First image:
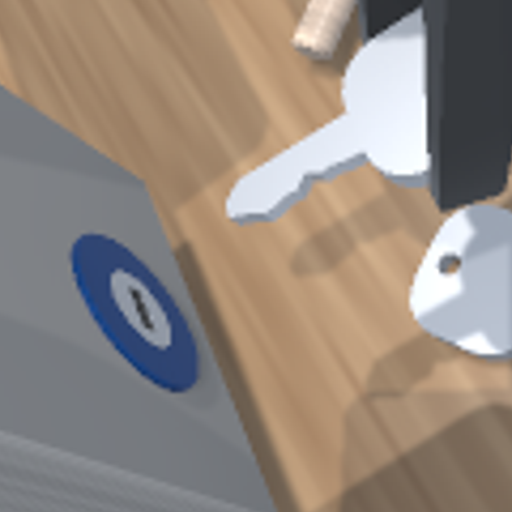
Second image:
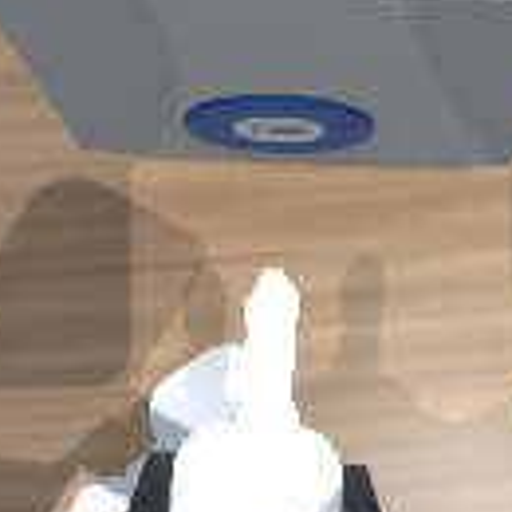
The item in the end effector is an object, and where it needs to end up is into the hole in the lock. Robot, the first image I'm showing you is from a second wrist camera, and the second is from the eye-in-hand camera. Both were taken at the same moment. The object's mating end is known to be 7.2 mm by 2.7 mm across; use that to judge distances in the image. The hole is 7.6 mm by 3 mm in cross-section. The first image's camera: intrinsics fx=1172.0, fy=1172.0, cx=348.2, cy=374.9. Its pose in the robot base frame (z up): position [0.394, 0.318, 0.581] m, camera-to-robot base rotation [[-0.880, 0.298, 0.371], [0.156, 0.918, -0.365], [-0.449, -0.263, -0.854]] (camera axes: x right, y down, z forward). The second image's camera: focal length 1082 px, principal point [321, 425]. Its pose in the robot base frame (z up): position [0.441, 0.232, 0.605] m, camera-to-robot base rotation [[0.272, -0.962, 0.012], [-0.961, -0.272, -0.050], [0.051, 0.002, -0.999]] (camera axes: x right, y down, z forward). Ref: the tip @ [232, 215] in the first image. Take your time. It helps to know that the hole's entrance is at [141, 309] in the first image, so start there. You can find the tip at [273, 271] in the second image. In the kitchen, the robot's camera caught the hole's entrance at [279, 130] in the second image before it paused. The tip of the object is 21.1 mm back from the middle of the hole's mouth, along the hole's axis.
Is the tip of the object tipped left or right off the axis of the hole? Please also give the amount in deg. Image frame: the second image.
right, 3 degrees

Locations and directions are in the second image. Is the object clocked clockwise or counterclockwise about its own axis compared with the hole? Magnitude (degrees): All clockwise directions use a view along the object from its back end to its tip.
Can't tell exactly from this view: somewhere between 23 degrees clockwise and 8 degrees counterclockwise. I'd look again from closer, or from another side.

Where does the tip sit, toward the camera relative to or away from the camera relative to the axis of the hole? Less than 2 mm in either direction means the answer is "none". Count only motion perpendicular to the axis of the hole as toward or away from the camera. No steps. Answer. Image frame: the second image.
toward

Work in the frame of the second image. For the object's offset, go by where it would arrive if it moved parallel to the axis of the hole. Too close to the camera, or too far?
Too close.

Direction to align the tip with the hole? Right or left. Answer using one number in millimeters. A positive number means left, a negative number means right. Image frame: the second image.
-0.5
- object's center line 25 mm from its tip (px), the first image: [387, 120]
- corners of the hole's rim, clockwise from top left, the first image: [128, 286], [140, 292], [155, 332], [143, 326]
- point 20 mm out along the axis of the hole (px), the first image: [249, 234]
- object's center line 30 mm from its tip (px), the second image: [257, 488]
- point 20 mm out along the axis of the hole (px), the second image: [276, 269]
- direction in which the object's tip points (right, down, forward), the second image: [0.07, -1.00, -0.03]
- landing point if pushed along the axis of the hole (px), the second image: [276, 117]
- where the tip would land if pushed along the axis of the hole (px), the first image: [115, 298]

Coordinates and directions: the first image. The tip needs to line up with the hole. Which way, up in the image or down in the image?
down

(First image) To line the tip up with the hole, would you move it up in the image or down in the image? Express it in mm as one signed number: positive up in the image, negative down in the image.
-3.4
